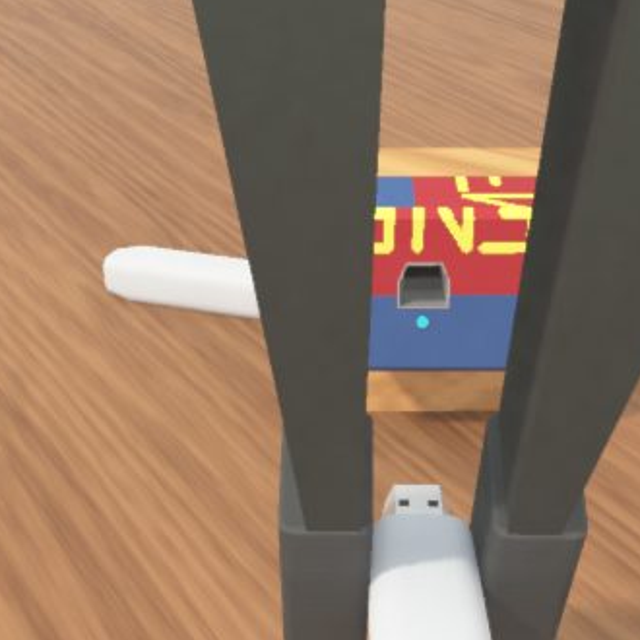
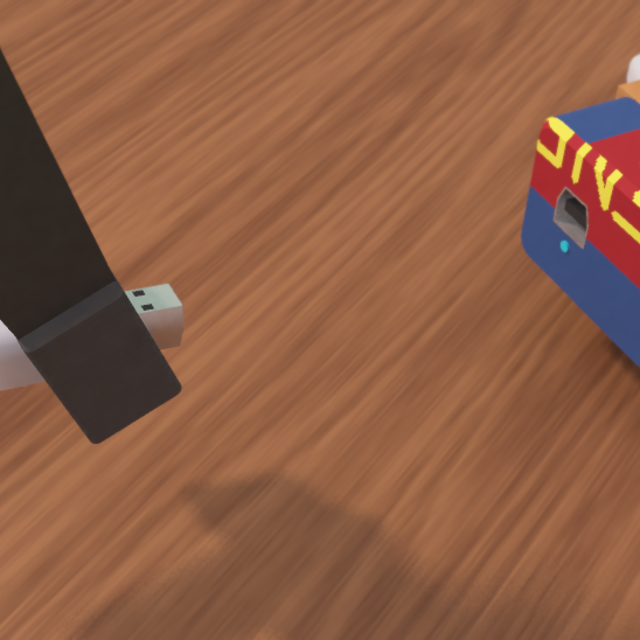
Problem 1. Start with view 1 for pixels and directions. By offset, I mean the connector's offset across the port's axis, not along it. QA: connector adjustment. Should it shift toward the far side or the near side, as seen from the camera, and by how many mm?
Far side, 1.6 mm

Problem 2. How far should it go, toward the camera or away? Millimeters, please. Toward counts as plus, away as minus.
-1.6 mm

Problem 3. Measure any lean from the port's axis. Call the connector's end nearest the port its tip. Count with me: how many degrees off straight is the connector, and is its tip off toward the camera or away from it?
8 degrees, away from the camera.

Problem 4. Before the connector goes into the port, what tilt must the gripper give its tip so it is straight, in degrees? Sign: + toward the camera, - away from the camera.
+8°

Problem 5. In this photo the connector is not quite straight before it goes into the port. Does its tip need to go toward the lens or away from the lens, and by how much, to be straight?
Toward the lens, 8°

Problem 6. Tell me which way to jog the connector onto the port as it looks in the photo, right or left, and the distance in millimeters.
Right, 4.3 millimeters

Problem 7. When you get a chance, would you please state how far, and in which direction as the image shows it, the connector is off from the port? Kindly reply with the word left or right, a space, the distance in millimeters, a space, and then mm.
left 4.3 mm
